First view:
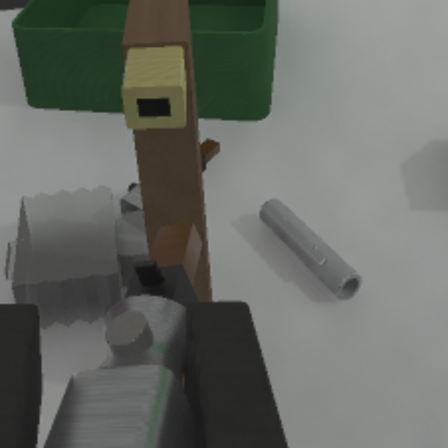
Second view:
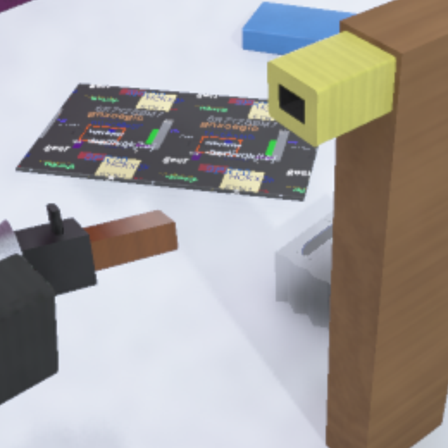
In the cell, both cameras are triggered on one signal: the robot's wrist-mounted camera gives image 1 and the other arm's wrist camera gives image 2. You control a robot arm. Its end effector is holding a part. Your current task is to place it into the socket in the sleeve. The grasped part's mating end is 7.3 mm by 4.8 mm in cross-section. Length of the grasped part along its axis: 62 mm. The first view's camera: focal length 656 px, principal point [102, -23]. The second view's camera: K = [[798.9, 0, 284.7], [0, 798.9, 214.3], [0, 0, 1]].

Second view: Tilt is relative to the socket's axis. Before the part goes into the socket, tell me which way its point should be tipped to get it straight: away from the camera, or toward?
Away
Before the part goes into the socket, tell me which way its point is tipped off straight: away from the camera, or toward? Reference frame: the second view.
Toward
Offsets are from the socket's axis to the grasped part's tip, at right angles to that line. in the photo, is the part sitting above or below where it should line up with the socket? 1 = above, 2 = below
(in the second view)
2
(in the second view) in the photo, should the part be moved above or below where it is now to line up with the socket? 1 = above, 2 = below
1
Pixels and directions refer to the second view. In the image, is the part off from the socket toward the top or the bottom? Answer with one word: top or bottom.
bottom
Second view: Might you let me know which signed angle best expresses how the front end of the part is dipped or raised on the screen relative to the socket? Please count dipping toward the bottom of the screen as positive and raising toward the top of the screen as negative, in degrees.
+11°
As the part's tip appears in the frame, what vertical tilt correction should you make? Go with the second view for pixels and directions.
Tip tilted up
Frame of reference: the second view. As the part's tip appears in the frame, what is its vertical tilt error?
Tip tilted down
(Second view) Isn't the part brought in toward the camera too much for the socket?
No
